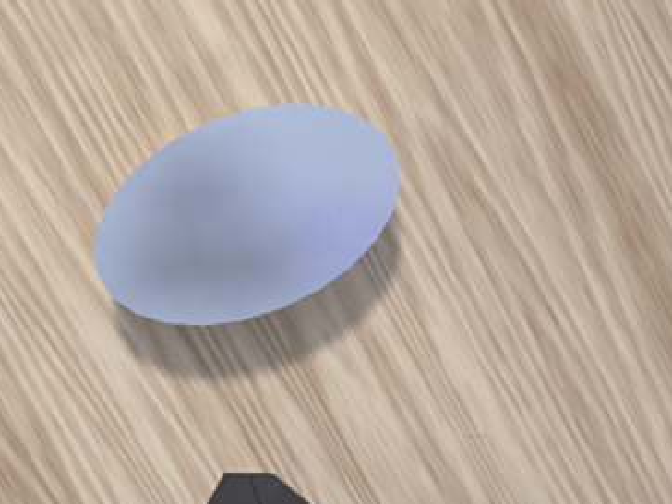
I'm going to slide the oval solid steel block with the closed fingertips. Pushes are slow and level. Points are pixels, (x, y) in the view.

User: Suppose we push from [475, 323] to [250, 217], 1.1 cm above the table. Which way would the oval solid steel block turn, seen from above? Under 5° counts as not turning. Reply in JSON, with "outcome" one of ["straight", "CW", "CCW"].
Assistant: {"outcome": "straight"}
